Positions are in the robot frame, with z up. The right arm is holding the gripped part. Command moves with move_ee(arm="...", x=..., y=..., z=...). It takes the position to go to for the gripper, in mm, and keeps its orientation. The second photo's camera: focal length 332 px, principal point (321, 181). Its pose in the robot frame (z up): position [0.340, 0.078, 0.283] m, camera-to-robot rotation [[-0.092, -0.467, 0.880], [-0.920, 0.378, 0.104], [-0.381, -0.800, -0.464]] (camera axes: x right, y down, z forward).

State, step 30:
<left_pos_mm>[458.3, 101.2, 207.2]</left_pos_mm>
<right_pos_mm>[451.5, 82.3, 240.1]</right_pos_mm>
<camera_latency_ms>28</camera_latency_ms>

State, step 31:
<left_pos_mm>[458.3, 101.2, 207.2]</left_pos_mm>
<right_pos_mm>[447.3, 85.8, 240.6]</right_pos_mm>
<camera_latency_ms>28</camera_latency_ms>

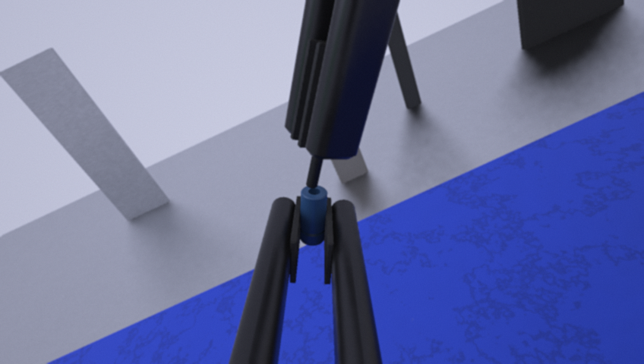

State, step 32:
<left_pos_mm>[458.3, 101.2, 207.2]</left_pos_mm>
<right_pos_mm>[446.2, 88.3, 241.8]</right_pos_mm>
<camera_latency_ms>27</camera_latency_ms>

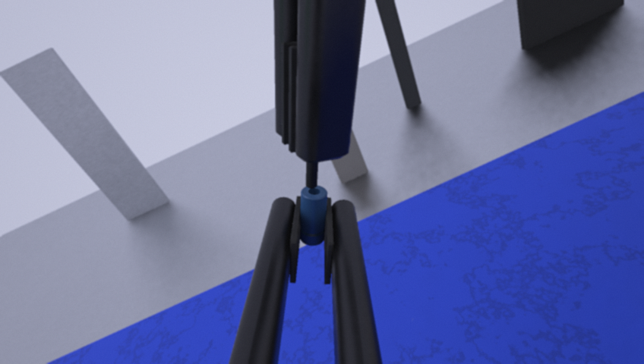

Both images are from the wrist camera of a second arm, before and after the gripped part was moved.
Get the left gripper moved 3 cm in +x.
move_ee(arm="left", x=488.3, y=101.2, z=207.2)
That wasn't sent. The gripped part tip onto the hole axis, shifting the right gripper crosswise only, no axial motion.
move_ee(arm="right", x=446.7, y=87.2, z=241.3)
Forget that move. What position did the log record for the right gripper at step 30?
[451.5, 82.3, 240.1]
